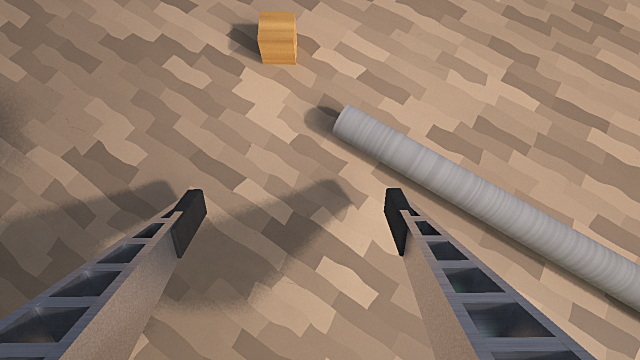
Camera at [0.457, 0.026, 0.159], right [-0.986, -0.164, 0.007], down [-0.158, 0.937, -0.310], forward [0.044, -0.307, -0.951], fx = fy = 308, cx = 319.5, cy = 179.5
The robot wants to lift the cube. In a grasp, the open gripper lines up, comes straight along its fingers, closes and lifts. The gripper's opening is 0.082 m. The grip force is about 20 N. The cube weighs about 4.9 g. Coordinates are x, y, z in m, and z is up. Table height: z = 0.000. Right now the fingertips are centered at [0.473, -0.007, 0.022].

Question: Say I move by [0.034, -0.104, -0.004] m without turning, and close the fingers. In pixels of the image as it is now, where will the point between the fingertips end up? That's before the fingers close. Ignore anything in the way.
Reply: [271, 21]

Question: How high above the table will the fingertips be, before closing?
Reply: 0.017 m

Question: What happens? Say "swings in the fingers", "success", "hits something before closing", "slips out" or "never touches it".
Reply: success
